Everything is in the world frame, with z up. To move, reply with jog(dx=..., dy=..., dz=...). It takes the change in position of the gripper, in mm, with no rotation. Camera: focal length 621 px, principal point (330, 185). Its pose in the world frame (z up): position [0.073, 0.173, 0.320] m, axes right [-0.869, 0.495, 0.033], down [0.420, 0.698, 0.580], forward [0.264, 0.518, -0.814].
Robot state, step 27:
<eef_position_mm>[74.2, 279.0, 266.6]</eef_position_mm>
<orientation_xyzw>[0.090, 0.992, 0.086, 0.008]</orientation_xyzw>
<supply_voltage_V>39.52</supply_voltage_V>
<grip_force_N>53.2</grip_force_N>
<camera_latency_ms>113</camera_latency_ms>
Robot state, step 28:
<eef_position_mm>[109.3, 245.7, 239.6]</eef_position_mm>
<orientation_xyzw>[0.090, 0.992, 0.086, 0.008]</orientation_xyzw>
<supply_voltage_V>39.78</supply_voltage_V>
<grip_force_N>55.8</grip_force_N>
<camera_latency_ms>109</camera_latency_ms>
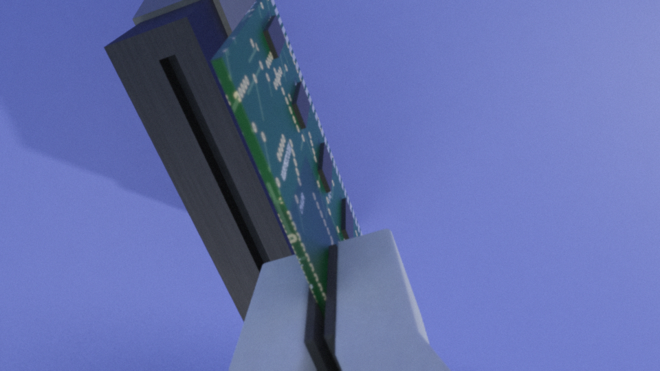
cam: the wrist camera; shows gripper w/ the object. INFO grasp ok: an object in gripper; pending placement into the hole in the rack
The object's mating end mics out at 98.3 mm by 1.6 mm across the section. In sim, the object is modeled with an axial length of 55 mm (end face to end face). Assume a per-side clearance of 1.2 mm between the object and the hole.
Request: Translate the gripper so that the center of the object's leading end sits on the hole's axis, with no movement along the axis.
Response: jog(dx=26.6, dy=2.2, dz=1.2)
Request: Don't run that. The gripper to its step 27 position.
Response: jog(dx=-35.1, dy=33.3, dz=27.0)
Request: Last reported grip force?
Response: 55.8 N
